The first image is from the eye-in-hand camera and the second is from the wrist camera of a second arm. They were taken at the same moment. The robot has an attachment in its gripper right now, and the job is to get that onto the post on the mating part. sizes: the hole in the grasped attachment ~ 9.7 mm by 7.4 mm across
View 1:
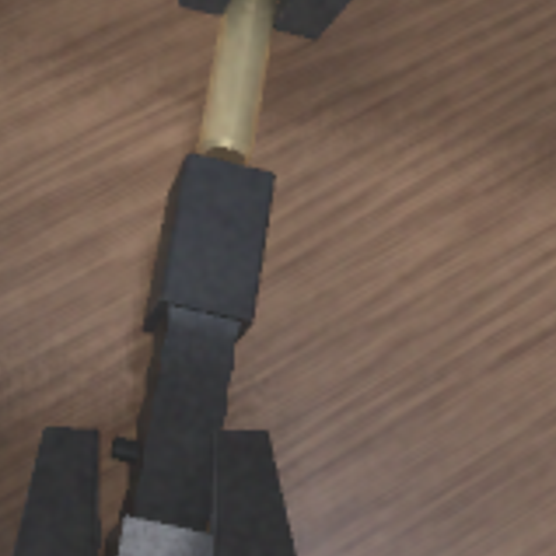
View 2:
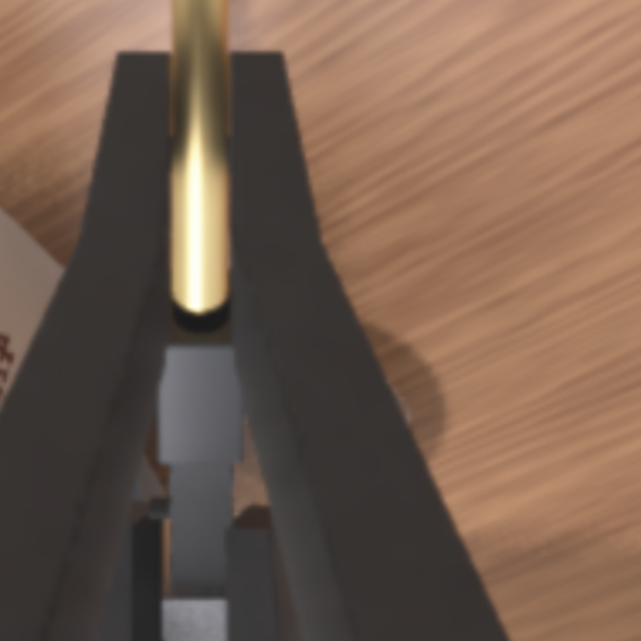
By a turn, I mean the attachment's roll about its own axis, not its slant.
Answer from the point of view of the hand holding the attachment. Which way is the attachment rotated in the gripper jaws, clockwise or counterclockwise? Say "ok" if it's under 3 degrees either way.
Clockwise
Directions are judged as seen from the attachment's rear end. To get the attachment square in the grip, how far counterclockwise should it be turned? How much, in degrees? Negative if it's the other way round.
+10
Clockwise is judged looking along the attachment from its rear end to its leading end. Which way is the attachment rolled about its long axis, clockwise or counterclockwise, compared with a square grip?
Clockwise
